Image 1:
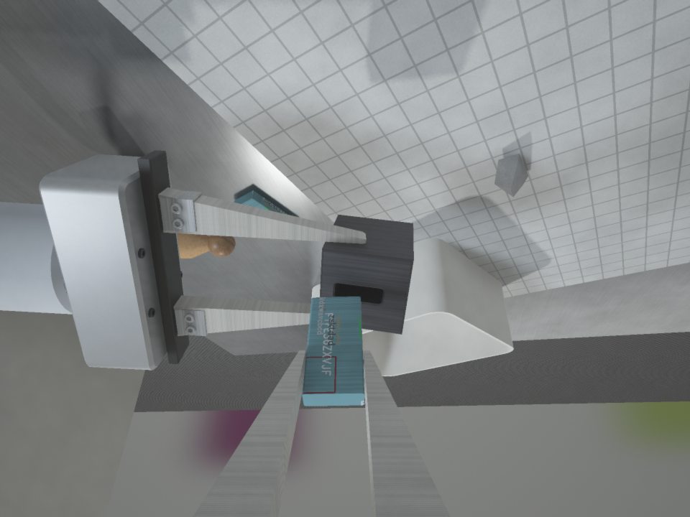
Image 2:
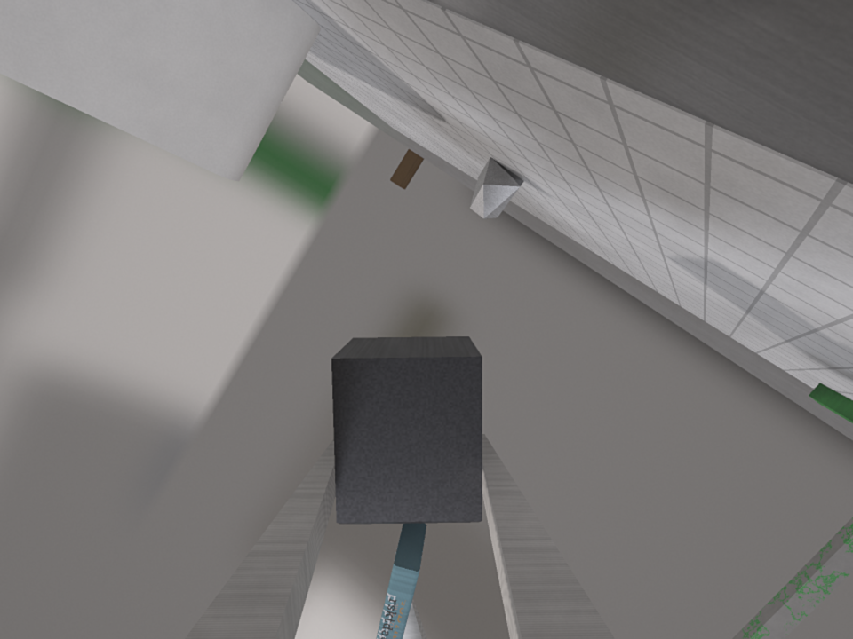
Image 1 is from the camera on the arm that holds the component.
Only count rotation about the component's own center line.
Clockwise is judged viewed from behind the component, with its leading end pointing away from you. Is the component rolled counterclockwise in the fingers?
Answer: yes
